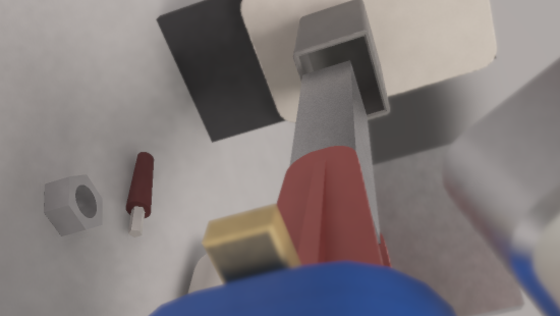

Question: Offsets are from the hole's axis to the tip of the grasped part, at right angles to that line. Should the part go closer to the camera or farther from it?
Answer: Closer
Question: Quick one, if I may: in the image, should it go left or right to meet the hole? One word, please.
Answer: right
